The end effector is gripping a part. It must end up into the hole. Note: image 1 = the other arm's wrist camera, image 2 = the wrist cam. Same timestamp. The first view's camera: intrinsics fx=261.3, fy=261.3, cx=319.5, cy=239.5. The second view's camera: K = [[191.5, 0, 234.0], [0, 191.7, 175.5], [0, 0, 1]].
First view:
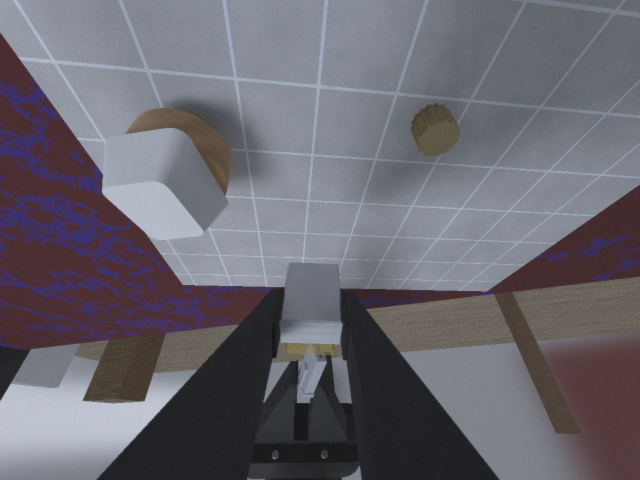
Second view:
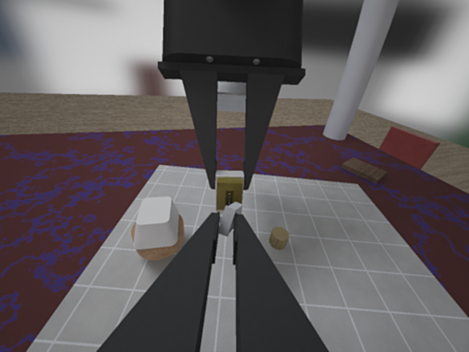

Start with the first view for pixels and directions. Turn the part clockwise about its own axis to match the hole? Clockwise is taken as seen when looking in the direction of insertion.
No
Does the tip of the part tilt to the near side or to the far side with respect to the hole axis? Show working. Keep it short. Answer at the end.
Tip at x=318, y=350
20 mm back along its center line: x=306, y=380
If it were straight, that would be at x=317, y=370
The difference has a component of 12.0 px to the near side
At about 1.98 px/mm, that's 12.0 / 1.98 = 6.1 mm
Its back end leans asin(6.1 / 20) = 18° that way, so its tip points to the far side
Answer: Far side
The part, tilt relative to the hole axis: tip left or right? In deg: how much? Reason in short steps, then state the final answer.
Tip at x=318, y=350
20 mm back along its center line: x=306, y=380
If it were straight, that would be at x=317, y=370
The difference has a component of 10.0 px left
At about 1.94 px/mm, that's 10.0 / 1.94 = 5.2 mm
Its back end leans asin(5.2 / 20) = 15° that way, so its tip points right
Answer: Right, 15°
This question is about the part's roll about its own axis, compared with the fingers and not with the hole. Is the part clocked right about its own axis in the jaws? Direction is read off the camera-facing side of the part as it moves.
Yes
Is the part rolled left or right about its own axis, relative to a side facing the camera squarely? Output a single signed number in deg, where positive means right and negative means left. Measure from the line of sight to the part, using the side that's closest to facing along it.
32
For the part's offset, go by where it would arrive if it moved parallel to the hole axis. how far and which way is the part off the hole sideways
4.2 mm right
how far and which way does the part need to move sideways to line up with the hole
4.2 mm left
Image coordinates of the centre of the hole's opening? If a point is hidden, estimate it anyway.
x=310, y=325
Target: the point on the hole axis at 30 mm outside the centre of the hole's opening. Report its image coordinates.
x=309, y=360
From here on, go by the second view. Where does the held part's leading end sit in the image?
x=236, y=213
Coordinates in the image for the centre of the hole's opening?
x=229, y=199
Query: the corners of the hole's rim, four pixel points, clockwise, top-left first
x=225, y=190, x=233, y=190, x=232, y=208, x=225, y=208
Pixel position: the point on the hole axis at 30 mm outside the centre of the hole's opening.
x=229, y=222
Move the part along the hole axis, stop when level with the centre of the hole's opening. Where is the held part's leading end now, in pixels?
x=235, y=199
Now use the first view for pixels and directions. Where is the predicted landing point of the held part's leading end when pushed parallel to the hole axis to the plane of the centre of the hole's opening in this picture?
x=320, y=326
